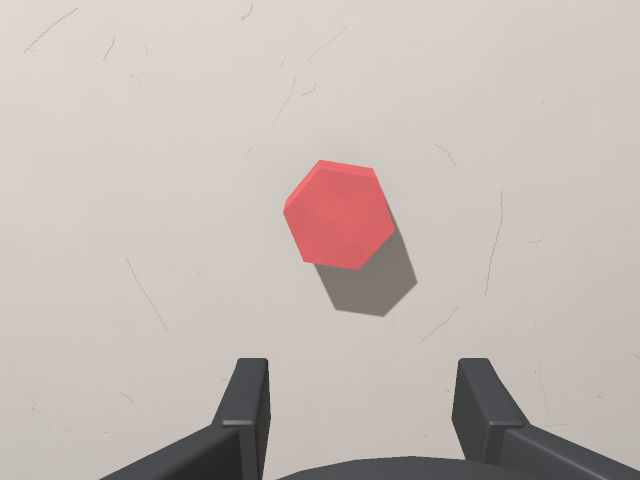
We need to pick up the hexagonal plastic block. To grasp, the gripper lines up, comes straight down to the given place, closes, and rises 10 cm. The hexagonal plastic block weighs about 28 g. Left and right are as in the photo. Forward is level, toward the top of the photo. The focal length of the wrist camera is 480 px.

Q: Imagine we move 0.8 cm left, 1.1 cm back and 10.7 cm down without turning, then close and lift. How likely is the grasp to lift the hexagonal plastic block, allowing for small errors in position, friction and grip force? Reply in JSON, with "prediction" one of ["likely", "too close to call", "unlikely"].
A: {"prediction": "too close to call"}

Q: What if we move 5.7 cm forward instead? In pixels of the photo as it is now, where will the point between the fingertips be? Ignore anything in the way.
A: [370, 162]

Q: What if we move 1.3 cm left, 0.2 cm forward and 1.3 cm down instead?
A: [312, 352]

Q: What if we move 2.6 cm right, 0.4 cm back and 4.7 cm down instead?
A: [426, 311]

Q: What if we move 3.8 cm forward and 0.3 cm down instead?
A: [365, 243]

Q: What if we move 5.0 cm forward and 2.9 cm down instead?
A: [359, 165]

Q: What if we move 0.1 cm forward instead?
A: [362, 387]

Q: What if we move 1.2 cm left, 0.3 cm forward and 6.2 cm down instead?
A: [317, 274]

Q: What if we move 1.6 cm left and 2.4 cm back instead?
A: [298, 463]
